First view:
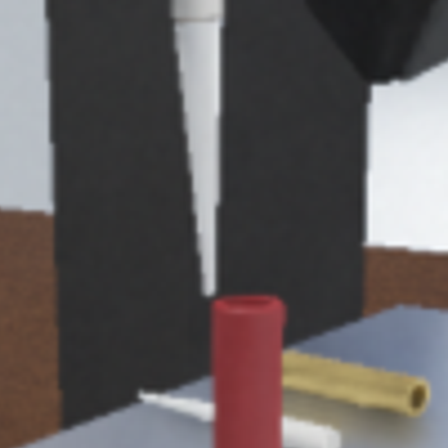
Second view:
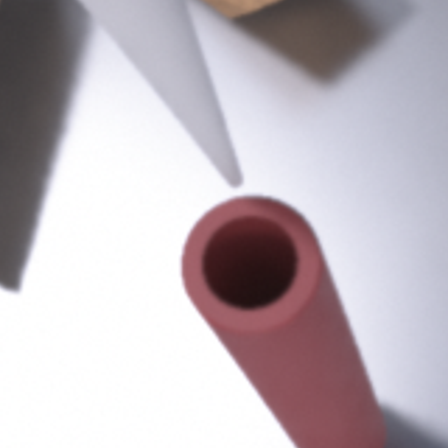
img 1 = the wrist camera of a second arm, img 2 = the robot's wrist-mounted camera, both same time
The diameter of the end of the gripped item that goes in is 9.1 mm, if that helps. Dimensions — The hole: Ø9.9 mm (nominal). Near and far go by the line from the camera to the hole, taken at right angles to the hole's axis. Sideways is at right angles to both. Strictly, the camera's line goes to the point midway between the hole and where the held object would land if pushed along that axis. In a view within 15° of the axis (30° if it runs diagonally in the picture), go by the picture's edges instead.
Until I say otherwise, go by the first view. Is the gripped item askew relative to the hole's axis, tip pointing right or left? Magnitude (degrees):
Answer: 2° right
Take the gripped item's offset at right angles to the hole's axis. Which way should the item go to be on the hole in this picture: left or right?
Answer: right
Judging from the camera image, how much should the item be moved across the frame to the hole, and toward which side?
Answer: 8.0 mm toward the right
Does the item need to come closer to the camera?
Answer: Yes.
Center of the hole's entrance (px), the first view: (248, 302)
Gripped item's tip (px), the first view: (209, 294)
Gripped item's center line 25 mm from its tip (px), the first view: (204, 174)
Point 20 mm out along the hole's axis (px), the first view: (248, 205)
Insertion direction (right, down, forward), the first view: [0.03, 0.93, 0.35]
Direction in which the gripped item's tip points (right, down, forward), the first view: [0.07, 0.93, 0.36]
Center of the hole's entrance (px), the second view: (249, 262)
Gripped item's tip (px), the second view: (235, 180)
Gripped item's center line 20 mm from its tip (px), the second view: (192, 100)
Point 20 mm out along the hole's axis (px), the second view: (214, 199)
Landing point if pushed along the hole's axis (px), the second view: (237, 184)
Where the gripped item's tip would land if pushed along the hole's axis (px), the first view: (209, 300)
